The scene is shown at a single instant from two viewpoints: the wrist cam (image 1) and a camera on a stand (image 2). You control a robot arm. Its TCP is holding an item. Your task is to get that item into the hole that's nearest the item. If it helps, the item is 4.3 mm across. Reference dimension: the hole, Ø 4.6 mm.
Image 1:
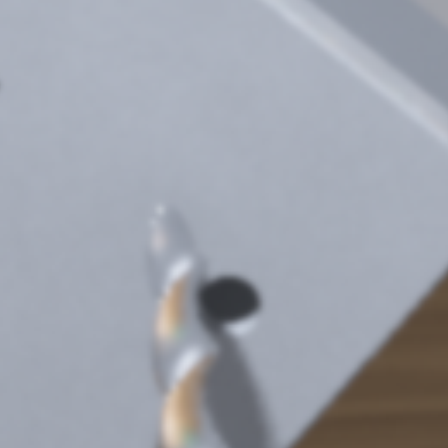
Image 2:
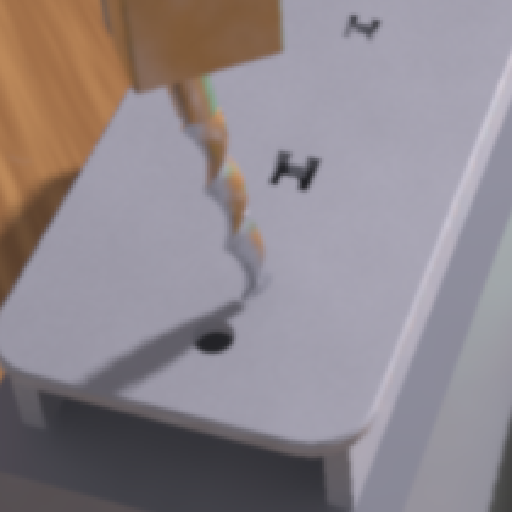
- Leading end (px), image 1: x=175, y=230
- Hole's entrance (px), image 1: x=229, y=305
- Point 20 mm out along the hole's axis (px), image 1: x=210, y=442
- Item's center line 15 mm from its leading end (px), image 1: x=184, y=352
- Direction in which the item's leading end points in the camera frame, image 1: [-0.10, -0.35, 0.93]
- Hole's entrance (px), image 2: x=213, y=336
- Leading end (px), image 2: x=257, y=286
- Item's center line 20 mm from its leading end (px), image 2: x=223, y=185
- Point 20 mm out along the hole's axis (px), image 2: x=195, y=211
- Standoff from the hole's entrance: 1.4 mm
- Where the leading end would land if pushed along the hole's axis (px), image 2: x=257, y=294
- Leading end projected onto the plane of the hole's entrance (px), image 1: x=176, y=222
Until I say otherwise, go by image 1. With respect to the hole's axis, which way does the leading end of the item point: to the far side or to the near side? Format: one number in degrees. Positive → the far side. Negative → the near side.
-7
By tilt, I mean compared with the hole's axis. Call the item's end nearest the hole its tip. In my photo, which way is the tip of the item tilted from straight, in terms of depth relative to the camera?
Toward the camera
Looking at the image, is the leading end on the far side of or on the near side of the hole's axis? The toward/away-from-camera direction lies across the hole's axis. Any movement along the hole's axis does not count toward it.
Near side
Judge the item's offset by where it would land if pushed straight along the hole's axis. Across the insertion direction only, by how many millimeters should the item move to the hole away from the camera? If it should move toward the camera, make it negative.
+5.5 mm
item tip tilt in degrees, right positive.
-8
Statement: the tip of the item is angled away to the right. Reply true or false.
false
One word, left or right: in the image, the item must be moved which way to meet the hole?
right
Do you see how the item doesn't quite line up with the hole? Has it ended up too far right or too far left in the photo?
It's ended up too far left.
